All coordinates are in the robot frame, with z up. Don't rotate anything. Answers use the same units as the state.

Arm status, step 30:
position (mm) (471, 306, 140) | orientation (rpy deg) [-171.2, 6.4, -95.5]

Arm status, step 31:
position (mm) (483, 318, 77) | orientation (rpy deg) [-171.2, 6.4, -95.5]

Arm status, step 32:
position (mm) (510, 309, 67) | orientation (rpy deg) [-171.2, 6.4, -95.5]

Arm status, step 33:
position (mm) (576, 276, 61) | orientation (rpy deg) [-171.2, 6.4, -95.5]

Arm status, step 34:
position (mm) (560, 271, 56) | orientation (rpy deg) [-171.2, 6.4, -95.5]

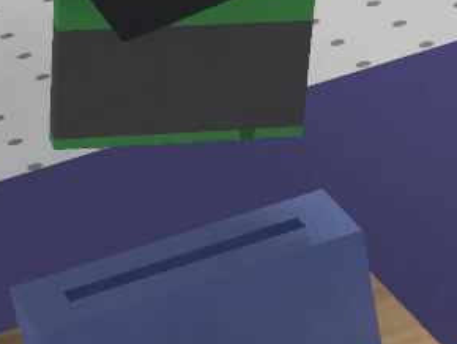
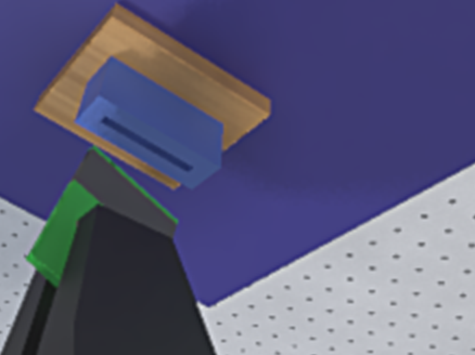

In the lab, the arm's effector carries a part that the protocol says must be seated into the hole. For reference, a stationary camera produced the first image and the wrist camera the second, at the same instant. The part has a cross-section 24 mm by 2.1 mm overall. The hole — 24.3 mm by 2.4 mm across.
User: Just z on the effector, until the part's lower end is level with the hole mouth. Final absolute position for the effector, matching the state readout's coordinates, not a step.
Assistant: (560, 271, 44)

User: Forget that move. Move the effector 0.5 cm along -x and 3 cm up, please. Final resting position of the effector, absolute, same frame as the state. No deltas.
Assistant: (555, 271, 86)

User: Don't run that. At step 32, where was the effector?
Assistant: (510, 309, 67)
